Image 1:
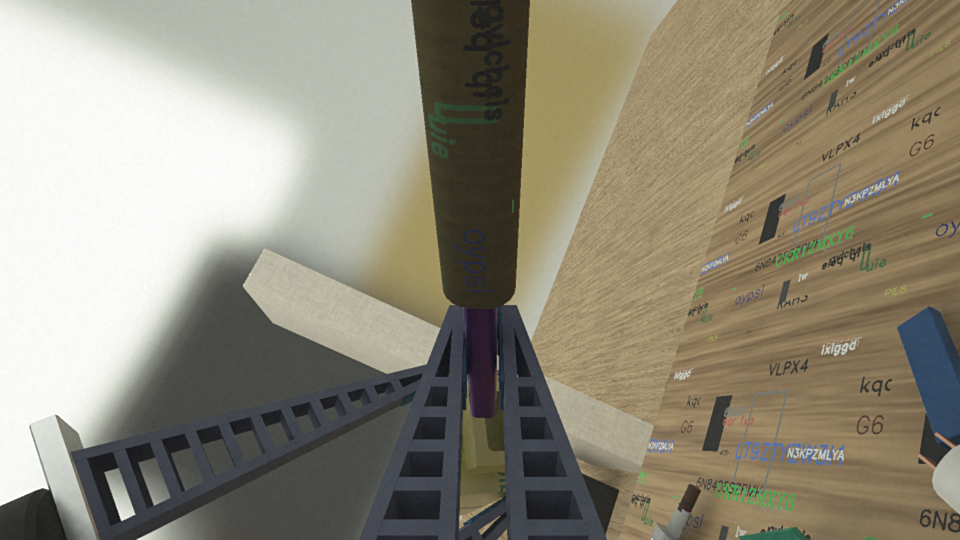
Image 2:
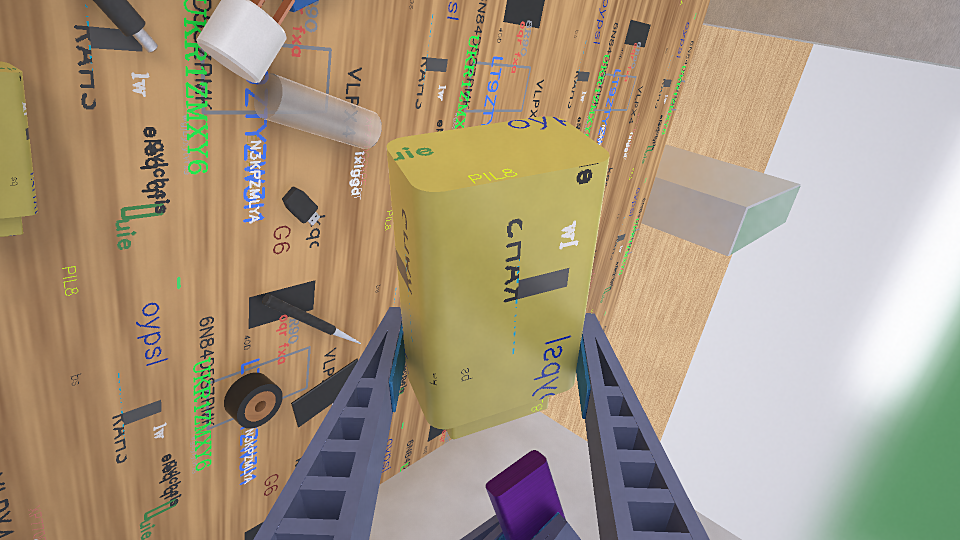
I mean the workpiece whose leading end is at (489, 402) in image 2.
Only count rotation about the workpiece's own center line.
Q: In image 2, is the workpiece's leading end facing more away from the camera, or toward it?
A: Away
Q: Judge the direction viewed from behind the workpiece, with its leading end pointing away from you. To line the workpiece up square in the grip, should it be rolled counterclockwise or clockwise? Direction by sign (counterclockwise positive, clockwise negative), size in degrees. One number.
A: -25
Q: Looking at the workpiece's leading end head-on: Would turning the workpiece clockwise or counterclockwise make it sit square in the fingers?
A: Counterclockwise
